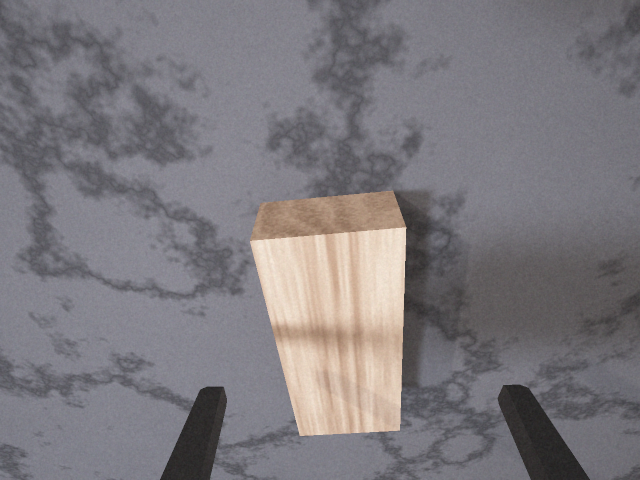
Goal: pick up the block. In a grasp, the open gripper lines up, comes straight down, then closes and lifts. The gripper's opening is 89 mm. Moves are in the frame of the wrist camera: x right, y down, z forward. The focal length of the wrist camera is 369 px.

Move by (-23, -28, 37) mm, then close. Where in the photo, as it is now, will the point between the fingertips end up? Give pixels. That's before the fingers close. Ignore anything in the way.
(297, 290)

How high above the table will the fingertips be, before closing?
6 mm

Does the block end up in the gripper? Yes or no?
Yes

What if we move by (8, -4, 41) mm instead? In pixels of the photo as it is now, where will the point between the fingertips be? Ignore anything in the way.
(369, 344)

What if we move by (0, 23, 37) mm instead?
(352, 410)
